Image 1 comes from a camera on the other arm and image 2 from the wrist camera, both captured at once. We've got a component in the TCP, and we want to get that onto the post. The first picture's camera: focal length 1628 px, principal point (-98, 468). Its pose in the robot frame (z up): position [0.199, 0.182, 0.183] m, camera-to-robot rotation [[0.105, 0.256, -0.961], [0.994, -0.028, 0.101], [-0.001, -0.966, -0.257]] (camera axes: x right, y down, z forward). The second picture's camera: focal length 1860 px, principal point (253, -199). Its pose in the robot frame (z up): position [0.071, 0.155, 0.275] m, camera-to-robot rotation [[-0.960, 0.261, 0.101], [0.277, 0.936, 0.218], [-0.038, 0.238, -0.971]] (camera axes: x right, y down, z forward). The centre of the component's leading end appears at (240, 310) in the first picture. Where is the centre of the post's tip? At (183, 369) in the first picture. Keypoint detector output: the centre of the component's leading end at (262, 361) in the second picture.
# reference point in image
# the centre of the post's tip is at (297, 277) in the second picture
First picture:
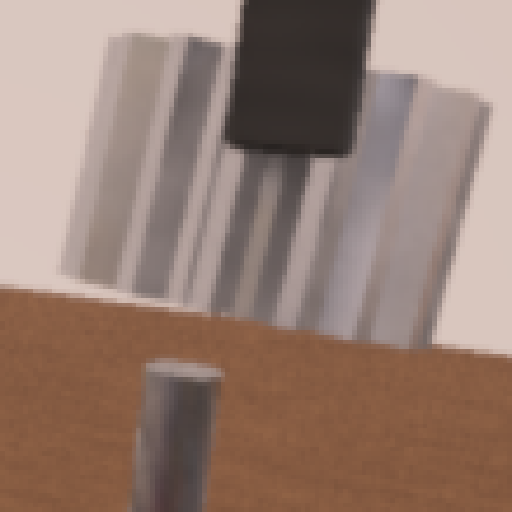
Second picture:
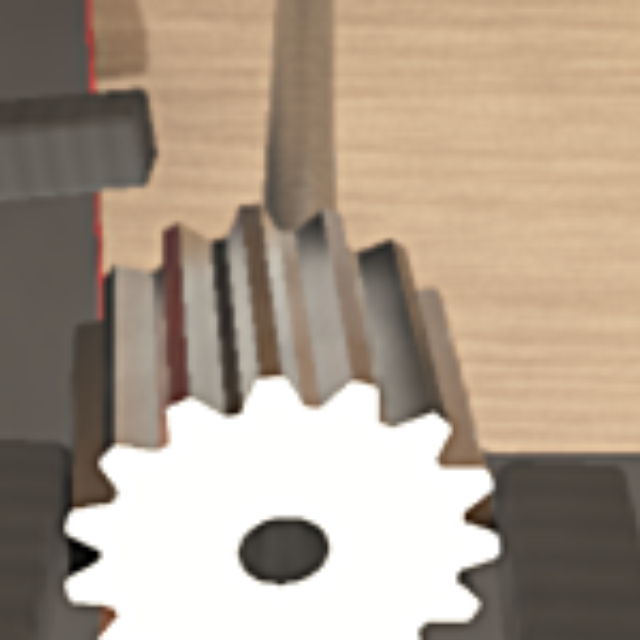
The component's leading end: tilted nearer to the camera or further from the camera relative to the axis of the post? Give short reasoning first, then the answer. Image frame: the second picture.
If it were straight, the component would be seen about 35° from end-on
It's seen about 41° from end-on
Its rear end leans 41 - 35 = 6° further from the camera, so its leading end points nearer to the camera
Final answer: nearer
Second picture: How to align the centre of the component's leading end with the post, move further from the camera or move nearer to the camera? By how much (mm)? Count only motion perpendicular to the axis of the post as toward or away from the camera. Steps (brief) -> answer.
The second picture: leading end at (262, 361), post at (297, 277)
The first picture: leading end at (240, 310), post at (183, 369)
Let g be the gap along the axis, d the offset away from the second picture's camera, and s the offset to the right in the second picture
s ≈ -2.1 mm
In the second picture it looks 5.4 mm out along the axis: 0.54 g + 0.84 d + 0.01 s = 5.4
In the first picture it looks 4.4 mm out along the axis: 0.98 g + 0.19 s = 4.4
Solving: g = 4.9 mm, d = 3.3 mm
Final answer: 3.3 mm nearer
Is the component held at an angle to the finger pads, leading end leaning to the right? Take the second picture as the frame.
no
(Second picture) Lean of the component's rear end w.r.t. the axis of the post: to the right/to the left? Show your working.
Leading end at (262, 361)
10 mm back along its center line: (275, 473)
If it were straight, that would be at (257, 460)
The difference has a component of 18.6 px to the right
At about 16.51 px/mm, that's 18.6 / 16.51 = 1.1 mm
Its rear end leans asin(1.1 / 10) = 6° that way, so its leading end points to the left
Final answer: right
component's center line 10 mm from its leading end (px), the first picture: (274, 164)
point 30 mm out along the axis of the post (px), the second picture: (289, 596)
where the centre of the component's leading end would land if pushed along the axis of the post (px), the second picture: (264, 317)
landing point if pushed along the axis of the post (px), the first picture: (230, 381)
